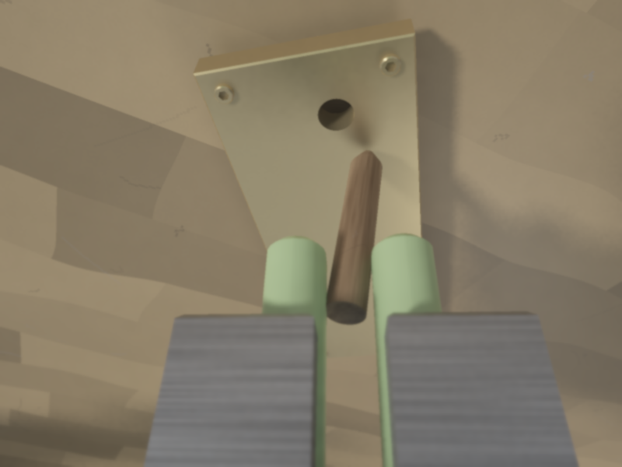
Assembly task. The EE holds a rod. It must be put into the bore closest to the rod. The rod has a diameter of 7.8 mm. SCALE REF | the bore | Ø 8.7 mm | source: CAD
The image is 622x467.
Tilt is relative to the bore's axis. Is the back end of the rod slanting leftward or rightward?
It slants leftward.

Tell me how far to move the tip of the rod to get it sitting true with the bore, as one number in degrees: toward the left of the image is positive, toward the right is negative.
8°

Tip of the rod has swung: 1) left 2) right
2

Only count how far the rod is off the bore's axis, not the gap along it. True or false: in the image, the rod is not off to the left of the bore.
True

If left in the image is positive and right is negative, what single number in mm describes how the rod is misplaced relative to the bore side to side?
-7.1 mm

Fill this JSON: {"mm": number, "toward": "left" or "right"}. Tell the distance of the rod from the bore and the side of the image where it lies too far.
{"mm": 7.1, "toward": "right"}

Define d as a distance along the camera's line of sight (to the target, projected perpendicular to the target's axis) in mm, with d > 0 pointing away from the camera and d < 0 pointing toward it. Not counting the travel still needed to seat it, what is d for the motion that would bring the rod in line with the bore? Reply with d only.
-10.6

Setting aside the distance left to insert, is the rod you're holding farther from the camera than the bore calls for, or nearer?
Farther

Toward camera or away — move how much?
10.6 mm toward the camera.
